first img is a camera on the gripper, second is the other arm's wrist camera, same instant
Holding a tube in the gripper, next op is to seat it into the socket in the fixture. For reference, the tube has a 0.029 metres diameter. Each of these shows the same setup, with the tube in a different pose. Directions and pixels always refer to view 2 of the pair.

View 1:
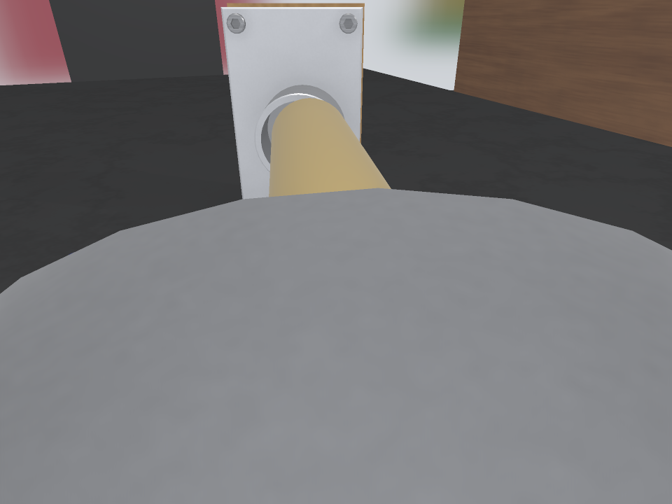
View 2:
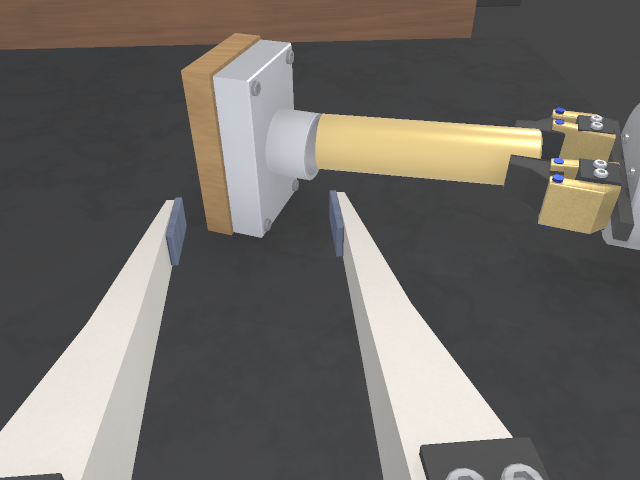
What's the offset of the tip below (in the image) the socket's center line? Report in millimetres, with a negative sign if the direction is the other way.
-3.6

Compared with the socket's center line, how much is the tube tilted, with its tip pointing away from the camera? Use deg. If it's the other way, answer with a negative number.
-6

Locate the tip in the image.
x=321, y=141

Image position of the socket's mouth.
x=315, y=147

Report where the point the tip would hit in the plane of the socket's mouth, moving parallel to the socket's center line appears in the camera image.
x=318, y=140

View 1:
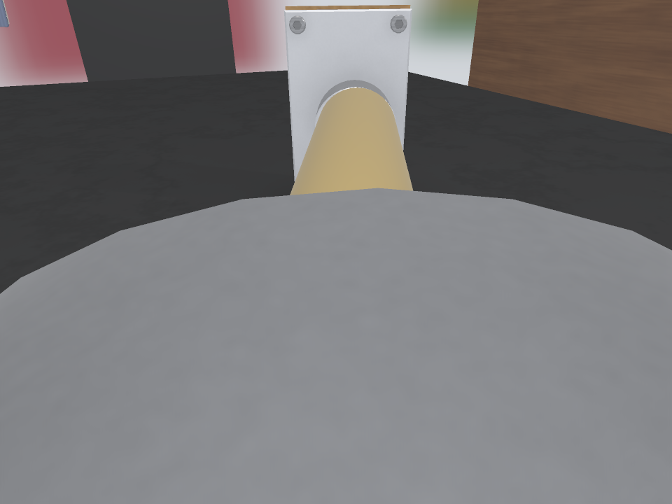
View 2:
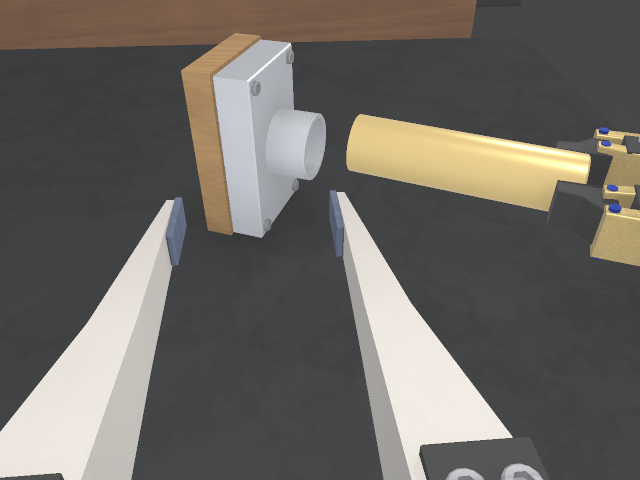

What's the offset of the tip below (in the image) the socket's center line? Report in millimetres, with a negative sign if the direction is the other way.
-5.6

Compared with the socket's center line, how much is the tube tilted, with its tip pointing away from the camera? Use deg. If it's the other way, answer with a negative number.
1

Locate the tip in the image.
x=355, y=142

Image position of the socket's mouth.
x=315, y=147

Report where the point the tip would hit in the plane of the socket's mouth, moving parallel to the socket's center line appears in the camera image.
x=315, y=136

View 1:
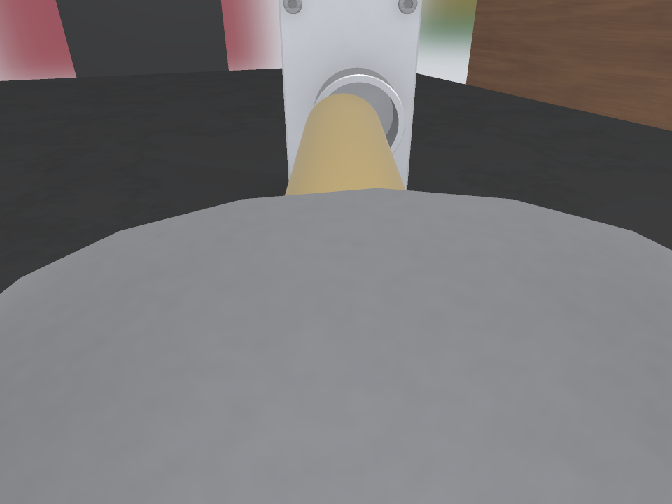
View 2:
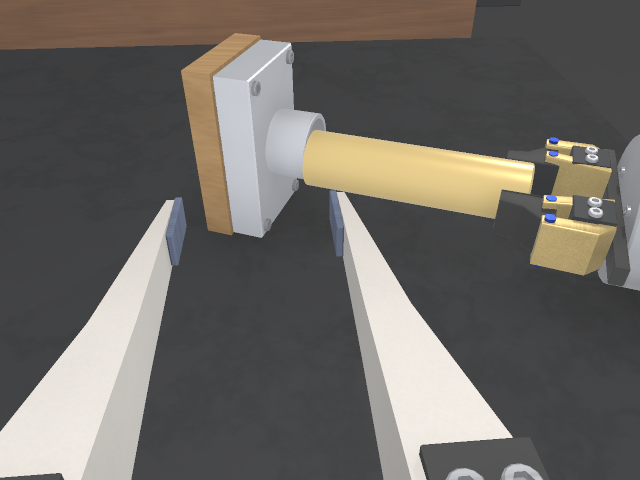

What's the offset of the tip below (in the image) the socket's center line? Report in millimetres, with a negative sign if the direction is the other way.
5.5

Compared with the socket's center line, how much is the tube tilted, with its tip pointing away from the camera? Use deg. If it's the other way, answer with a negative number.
0

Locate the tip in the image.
x=312, y=157

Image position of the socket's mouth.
x=315, y=147

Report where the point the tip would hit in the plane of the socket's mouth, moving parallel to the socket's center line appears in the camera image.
x=312, y=157
